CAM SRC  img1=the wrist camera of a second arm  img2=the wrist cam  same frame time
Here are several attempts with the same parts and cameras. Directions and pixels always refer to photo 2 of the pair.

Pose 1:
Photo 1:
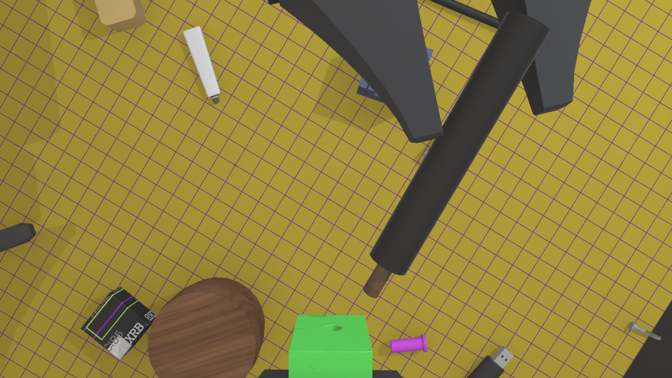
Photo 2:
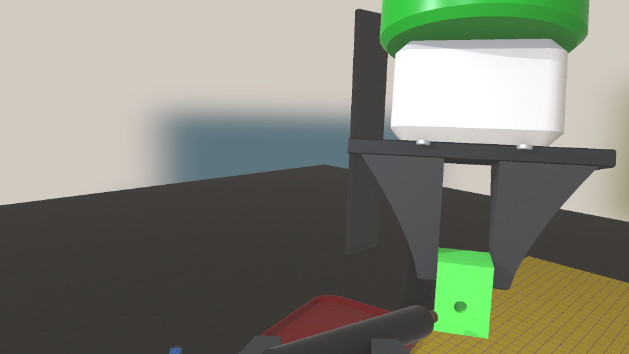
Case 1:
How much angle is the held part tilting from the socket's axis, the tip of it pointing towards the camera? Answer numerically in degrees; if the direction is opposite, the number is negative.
-14.5

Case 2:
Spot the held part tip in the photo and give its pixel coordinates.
[432, 316]

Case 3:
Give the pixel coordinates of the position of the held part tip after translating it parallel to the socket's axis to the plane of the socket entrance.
[433, 305]

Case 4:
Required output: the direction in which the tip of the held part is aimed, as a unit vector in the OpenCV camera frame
[0.67, 0.08, 0.74]

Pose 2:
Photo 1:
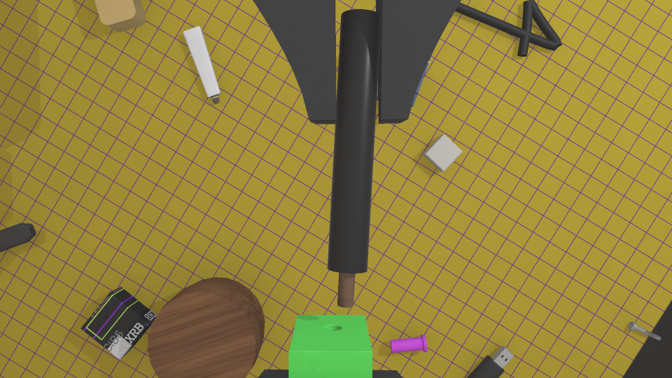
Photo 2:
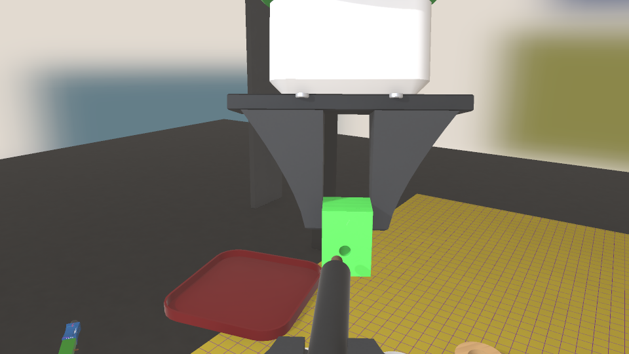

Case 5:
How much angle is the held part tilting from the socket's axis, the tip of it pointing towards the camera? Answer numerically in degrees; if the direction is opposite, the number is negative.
1.3

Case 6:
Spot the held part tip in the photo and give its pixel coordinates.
[336, 260]

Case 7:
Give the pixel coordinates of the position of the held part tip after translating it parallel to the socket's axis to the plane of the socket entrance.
[336, 253]

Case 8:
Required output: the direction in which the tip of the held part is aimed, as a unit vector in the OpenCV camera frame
[0.10, -0.29, 0.95]

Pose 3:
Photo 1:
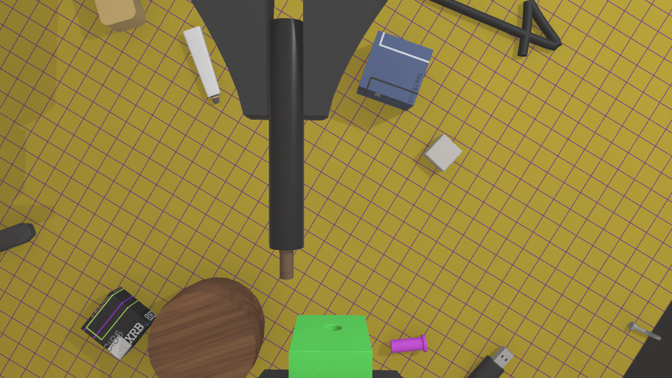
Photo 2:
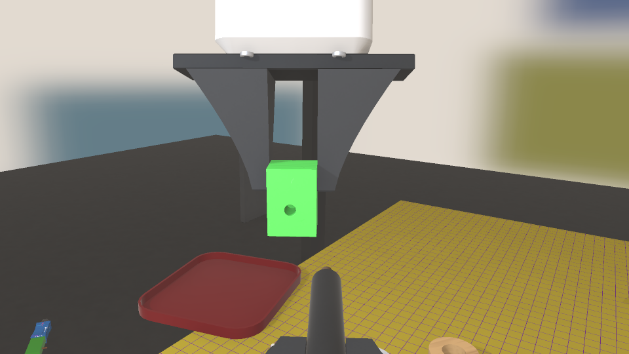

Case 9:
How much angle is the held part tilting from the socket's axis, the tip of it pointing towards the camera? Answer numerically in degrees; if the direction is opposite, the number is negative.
-1.9

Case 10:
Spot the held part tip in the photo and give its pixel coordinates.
[326, 271]

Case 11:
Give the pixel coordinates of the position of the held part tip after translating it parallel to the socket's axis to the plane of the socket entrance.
[326, 262]

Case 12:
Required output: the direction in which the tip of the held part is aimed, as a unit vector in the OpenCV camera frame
[0.04, -0.20, 0.98]

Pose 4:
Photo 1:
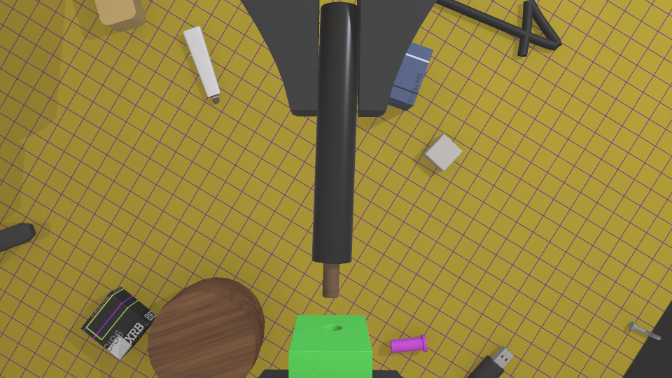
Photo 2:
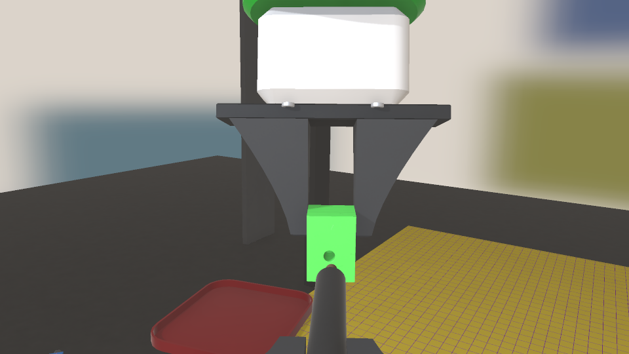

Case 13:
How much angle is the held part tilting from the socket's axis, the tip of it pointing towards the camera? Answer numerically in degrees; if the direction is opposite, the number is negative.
1.8

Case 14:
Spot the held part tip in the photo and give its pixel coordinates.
[331, 269]

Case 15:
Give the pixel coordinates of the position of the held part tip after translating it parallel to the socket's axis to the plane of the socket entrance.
[331, 261]

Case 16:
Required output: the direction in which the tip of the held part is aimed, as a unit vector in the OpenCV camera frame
[0.07, -0.22, 0.97]

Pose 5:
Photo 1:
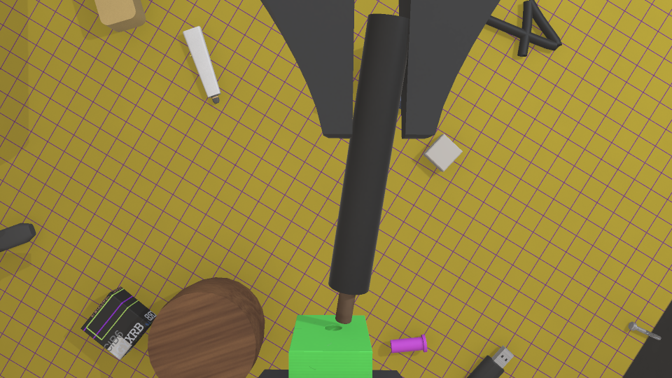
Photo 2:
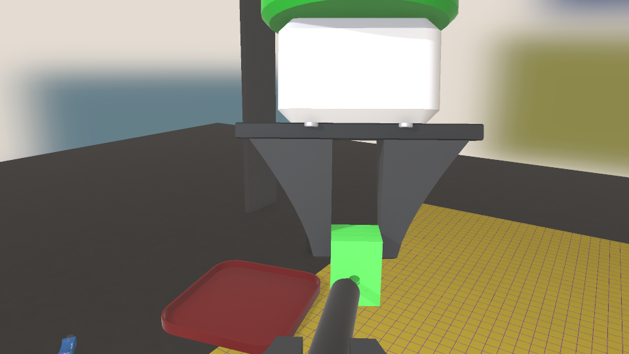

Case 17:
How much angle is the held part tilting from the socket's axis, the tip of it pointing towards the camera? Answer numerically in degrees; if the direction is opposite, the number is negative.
-9.7

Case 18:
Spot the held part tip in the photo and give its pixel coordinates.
[347, 283]

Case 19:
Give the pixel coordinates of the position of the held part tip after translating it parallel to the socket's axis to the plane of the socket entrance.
[347, 280]

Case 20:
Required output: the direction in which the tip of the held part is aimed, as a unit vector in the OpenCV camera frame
[0.17, -0.10, 0.98]

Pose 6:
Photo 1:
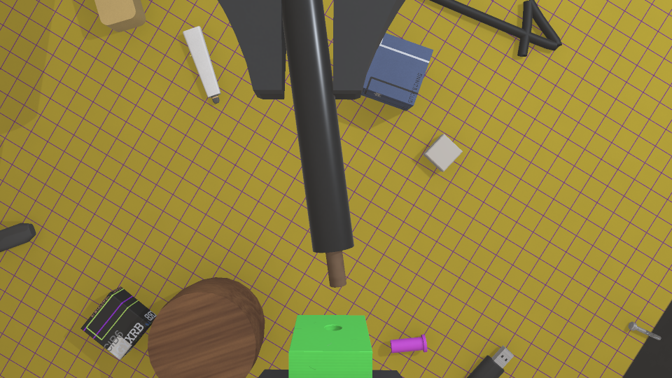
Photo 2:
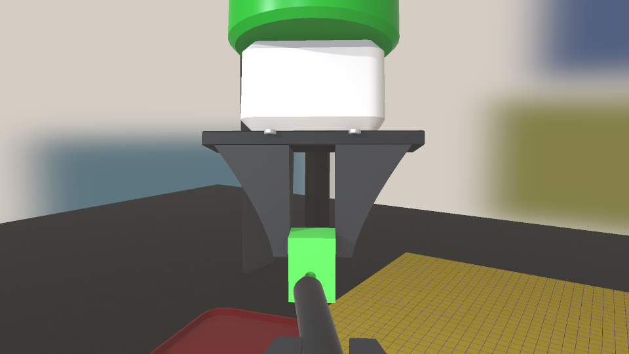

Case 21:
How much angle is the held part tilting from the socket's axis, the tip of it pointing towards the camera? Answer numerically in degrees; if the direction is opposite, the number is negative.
-1.3

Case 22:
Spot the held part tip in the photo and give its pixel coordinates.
[305, 281]

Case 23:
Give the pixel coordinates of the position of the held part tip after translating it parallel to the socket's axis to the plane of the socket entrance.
[307, 269]

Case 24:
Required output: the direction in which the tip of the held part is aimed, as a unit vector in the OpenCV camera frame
[-0.09, -0.12, 0.99]
